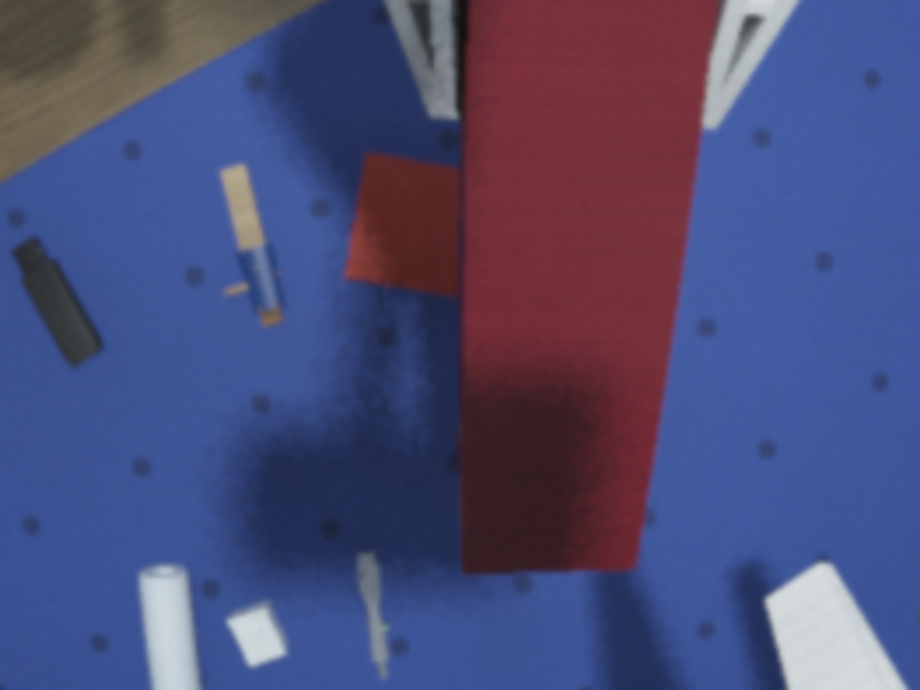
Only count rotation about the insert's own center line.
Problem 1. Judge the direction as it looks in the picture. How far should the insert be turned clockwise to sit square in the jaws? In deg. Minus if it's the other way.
4
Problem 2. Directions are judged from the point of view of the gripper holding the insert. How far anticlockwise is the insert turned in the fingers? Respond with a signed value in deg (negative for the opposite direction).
4
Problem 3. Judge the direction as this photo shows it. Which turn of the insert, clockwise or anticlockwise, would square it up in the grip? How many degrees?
clockwise, 4 degrees
